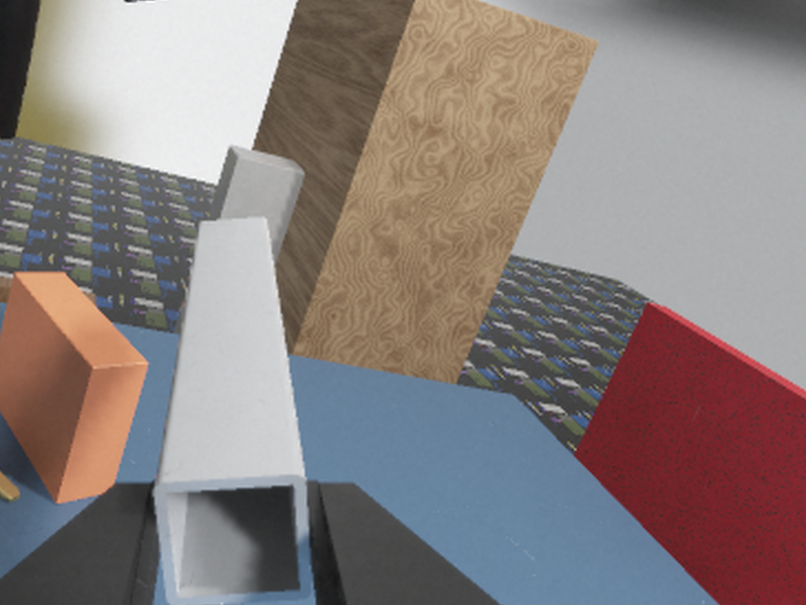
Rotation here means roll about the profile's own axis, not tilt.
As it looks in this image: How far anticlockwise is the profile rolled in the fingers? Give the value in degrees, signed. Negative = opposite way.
+4
